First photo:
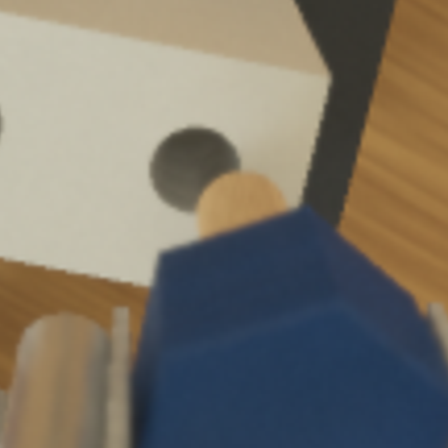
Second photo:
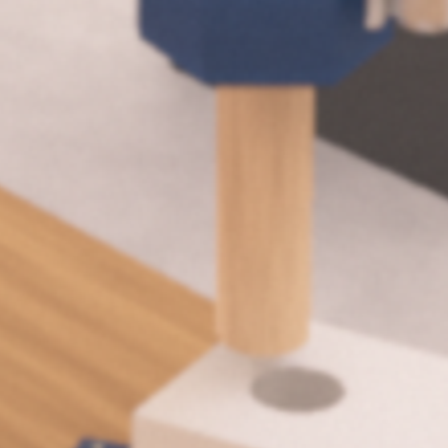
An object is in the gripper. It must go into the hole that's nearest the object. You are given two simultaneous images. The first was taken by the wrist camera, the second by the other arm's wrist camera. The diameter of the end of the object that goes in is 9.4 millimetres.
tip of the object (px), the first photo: (242, 214)
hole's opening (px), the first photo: (195, 170)
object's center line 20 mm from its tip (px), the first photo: (258, 286)
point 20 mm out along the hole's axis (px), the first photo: (202, 243)
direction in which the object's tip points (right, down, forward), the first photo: [-0.02, -0.15, 0.99]
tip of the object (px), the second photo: (263, 333)
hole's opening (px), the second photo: (297, 389)
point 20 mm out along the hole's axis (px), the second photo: (303, 208)
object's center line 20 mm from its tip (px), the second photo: (265, 154)
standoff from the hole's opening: 3.8 mm
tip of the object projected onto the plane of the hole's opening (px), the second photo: (262, 366)
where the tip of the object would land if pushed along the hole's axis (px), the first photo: (239, 201)
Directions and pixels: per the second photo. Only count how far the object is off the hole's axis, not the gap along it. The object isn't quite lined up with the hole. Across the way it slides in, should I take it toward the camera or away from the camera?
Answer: toward
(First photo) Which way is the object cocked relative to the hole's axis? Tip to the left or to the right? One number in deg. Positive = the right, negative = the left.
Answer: -0.6
